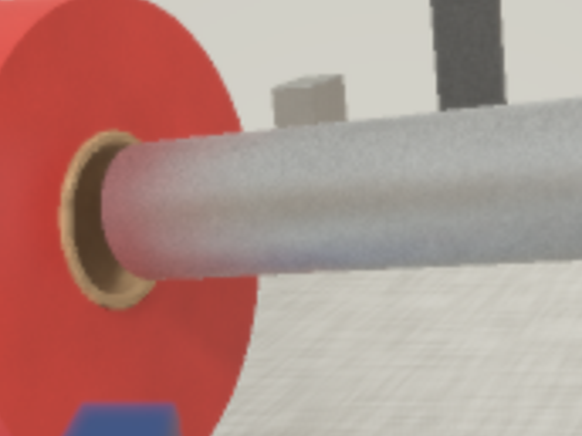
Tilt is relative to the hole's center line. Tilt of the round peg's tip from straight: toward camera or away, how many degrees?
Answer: Away, 5°
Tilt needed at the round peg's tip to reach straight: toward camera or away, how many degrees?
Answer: Toward, 5°
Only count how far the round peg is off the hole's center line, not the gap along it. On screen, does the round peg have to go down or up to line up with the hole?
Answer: Down
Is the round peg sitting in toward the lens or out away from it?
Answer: in
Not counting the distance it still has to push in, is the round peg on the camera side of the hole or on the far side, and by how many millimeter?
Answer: On the camera side, 2.7 mm.
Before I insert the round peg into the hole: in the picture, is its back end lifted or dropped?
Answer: Lifted
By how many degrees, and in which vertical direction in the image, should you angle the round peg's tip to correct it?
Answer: 4° up
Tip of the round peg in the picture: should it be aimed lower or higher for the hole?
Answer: higher
